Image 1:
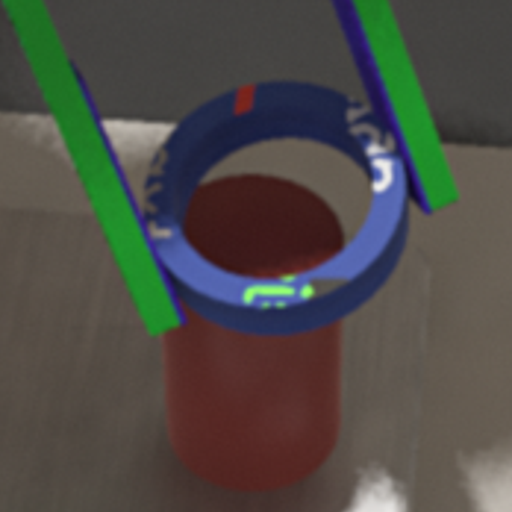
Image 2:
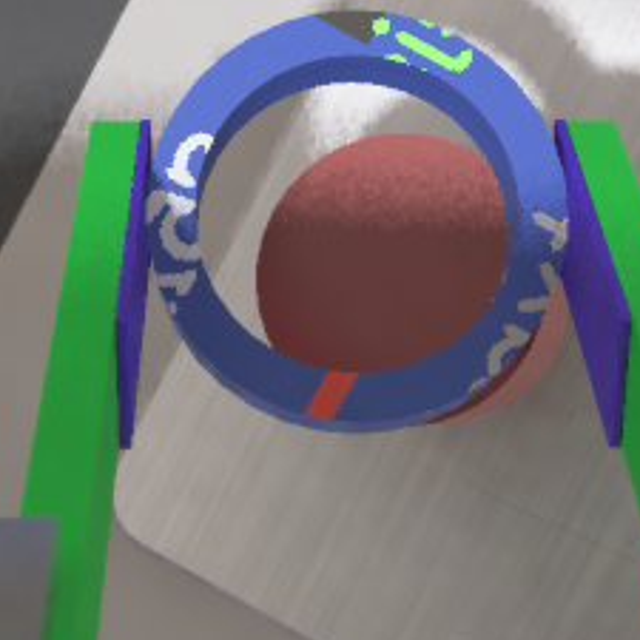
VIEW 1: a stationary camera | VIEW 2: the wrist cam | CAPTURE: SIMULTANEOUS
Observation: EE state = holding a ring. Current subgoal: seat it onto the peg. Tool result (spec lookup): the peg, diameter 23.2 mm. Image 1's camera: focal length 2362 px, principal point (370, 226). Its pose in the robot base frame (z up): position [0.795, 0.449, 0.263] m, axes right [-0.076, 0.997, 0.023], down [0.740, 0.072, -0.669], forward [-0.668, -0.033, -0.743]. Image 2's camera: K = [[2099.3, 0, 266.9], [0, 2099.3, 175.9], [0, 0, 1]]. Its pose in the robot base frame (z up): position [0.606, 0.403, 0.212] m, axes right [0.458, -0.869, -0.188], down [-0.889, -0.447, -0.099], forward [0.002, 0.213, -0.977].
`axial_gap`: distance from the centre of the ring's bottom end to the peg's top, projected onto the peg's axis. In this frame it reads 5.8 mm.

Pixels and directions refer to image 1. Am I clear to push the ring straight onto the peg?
No. Swing the ring's rear end 7° to the right and 11° further from the camera, pivoting on its leading end. Shift the ring 3.8 mm to the left and 2.0 mm further from the camera. Then slide it straight on.
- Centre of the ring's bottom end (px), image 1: (281, 222)
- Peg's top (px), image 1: (250, 242)
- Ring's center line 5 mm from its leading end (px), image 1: (276, 201)
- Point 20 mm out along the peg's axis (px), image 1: (247, 128)
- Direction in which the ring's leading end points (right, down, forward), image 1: [0.10, 0.50, 0.86]
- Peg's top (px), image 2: (399, 278)
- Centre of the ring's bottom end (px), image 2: (352, 232)
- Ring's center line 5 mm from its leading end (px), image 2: (355, 218)
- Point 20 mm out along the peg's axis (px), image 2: (363, 264)
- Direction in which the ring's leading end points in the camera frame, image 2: [0.00, 0.24, 0.97]
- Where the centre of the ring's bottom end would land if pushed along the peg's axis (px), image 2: (363, 237)
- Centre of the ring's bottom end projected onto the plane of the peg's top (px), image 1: (281, 254)
